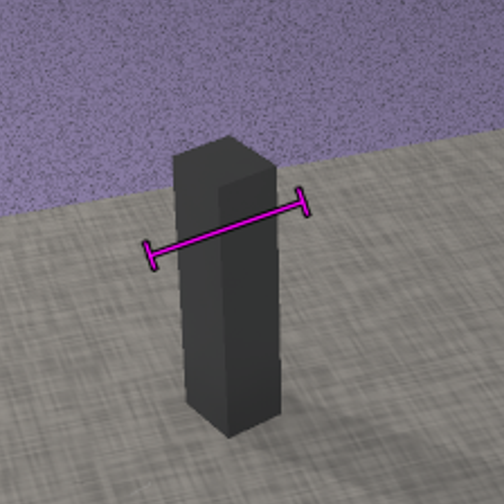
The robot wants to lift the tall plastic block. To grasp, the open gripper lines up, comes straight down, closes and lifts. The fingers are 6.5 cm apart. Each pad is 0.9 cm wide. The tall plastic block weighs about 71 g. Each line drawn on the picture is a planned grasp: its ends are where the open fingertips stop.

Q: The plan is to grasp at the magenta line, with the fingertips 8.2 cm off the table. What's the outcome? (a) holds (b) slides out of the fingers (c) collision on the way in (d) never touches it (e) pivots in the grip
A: a
